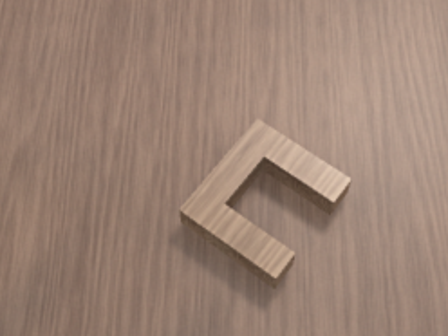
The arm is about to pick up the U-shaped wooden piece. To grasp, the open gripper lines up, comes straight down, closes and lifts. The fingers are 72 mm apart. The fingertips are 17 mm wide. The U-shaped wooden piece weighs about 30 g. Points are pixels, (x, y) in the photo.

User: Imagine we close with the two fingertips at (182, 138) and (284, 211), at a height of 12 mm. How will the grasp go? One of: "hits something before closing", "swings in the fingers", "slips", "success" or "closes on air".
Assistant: success
